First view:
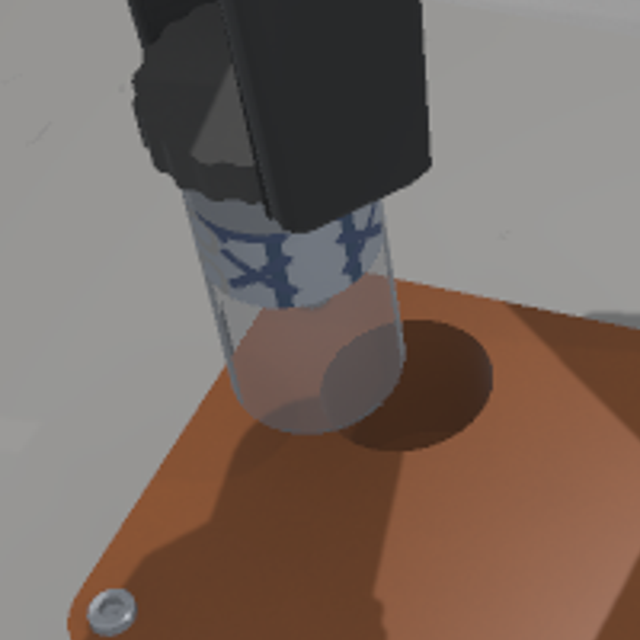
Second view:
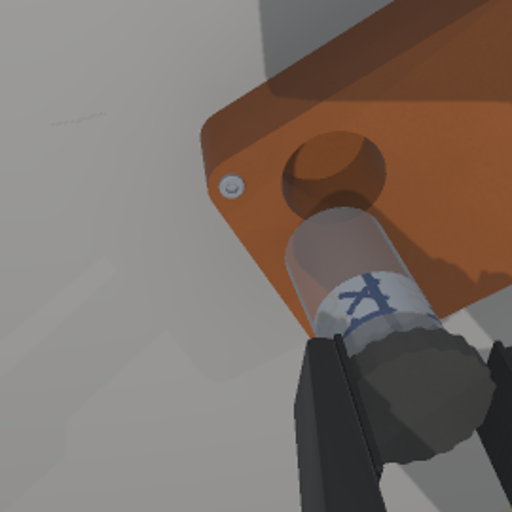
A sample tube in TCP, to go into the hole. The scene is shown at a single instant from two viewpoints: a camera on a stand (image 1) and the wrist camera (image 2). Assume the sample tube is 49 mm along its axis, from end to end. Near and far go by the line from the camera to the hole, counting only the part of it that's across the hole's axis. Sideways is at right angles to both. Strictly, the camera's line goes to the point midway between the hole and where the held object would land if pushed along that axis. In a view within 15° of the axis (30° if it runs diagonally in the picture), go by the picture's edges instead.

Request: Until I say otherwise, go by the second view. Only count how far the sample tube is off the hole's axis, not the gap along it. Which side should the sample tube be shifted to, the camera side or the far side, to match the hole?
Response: The camera side, 9 mm.
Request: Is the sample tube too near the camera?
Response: No
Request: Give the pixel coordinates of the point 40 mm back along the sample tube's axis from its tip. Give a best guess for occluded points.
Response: (398, 374)
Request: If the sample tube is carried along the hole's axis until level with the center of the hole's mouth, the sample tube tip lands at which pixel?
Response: (324, 223)
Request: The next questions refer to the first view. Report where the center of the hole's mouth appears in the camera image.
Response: (406, 383)
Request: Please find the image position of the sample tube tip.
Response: (318, 365)
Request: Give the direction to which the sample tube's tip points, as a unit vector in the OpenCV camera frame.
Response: [0.03, 0.75, 0.66]
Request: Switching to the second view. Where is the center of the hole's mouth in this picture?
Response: (333, 179)
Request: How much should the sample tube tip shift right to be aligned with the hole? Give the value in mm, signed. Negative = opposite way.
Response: +5
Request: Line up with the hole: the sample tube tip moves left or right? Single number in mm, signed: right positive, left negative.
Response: +5
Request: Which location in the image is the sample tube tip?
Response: (333, 247)
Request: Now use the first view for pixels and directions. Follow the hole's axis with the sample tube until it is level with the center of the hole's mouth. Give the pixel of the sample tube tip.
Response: (330, 422)
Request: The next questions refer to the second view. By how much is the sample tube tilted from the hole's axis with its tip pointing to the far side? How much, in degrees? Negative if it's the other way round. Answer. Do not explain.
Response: -5
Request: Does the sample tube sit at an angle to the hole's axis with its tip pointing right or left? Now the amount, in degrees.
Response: left, 5°
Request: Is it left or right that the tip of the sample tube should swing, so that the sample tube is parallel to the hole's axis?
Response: right
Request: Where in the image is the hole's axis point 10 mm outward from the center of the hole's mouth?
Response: (342, 201)
